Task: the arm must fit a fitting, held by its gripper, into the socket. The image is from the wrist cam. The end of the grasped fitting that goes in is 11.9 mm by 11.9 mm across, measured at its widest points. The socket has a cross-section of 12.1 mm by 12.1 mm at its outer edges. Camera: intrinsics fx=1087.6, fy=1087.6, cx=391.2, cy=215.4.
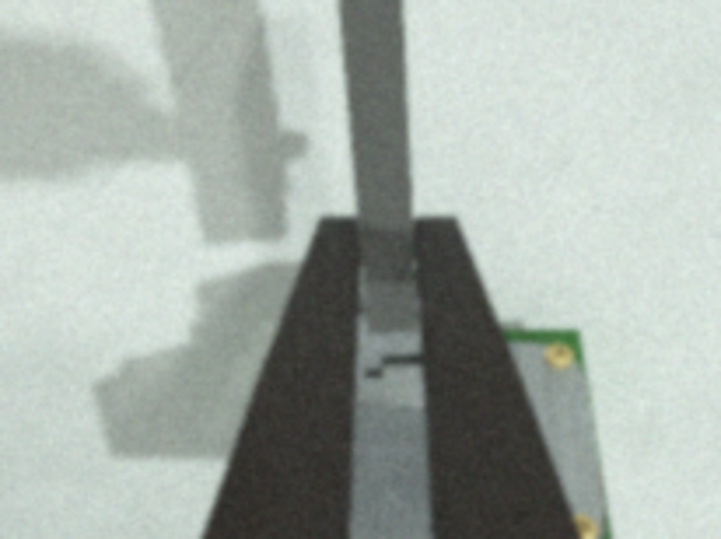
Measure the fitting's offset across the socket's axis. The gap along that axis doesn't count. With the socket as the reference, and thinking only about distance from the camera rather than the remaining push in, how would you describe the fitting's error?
Closer to the camera than the target
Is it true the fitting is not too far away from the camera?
Yes
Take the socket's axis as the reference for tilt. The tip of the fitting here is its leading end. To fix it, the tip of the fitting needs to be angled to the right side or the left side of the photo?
It needs to be angled to the left side.
